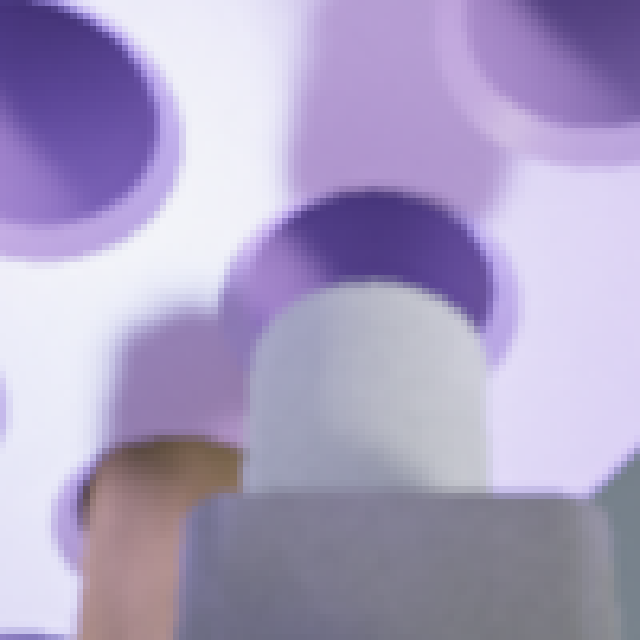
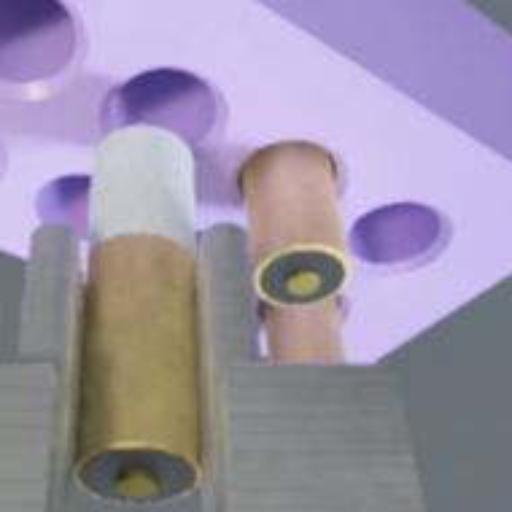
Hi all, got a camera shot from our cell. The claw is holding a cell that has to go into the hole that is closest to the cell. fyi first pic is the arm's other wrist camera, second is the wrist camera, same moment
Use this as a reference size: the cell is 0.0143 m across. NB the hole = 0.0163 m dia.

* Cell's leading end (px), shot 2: (142, 162)
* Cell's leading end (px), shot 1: (369, 373)
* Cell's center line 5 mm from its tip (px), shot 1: (369, 430)
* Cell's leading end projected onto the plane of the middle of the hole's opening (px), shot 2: (142, 119)
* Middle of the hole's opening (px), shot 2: (163, 119)
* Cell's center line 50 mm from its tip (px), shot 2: (137, 477)
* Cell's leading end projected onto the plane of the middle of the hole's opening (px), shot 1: (370, 270)
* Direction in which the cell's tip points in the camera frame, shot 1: [0.01, -0.79, 0.61]
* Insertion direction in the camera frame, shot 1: [0.01, -0.80, 0.60]
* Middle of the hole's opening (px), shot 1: (370, 310)
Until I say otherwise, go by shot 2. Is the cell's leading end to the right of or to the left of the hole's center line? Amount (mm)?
Left, 3 mm
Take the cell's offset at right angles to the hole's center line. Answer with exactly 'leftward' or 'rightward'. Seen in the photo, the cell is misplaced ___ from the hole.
leftward
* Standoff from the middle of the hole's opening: 10 mm
